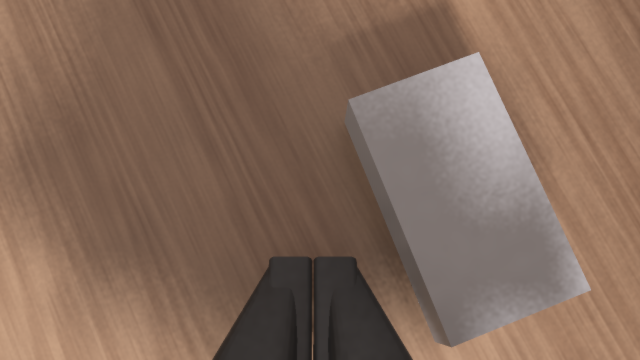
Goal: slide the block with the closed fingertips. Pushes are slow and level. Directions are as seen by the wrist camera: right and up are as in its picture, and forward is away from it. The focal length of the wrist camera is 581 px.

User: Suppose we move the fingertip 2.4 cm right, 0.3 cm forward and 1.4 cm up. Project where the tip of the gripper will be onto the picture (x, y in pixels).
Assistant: (429, 212)

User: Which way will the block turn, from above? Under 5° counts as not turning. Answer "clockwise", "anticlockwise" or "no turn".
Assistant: no turn

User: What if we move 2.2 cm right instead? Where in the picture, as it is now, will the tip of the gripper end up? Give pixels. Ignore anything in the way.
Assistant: (420, 280)

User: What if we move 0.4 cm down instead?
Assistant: (312, 301)
